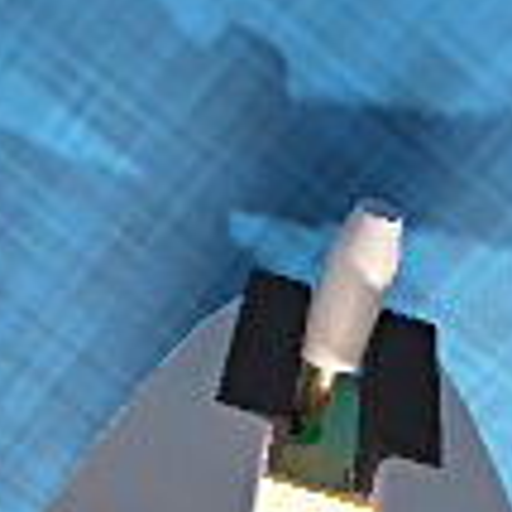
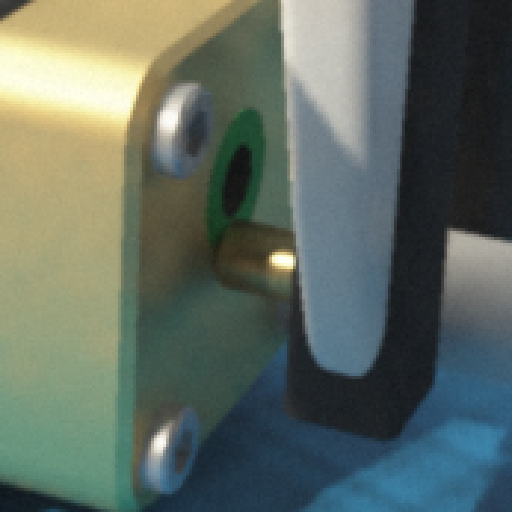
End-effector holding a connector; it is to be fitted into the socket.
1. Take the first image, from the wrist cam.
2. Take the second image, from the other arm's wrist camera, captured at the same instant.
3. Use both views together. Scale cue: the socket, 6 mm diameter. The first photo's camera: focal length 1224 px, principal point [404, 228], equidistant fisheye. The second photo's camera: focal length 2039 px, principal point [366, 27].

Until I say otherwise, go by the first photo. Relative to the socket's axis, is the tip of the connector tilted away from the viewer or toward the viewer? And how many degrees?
Away, 0.4°

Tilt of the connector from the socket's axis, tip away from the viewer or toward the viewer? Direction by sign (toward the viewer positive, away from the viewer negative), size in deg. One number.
-0.4

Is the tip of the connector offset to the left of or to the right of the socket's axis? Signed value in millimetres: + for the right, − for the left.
2

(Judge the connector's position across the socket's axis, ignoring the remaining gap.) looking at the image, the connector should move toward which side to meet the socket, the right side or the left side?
the left side

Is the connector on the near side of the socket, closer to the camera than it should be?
No

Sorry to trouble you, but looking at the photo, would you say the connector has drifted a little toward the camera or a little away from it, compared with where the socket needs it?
away

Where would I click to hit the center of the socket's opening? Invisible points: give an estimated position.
[286, 422]

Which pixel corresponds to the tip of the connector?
[306, 411]

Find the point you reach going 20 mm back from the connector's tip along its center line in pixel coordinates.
[345, 303]

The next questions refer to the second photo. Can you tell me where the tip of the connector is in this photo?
[221, 250]

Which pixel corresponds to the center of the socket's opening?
[236, 180]

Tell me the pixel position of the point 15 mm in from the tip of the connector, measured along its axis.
[405, 291]

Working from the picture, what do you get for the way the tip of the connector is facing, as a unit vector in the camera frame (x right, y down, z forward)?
[-0.94, -0.17, 0.30]

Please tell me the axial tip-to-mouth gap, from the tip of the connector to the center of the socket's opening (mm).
0 mm

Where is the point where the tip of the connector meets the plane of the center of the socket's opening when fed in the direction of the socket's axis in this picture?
[219, 250]

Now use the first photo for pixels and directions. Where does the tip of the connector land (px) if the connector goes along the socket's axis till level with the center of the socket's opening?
[306, 412]
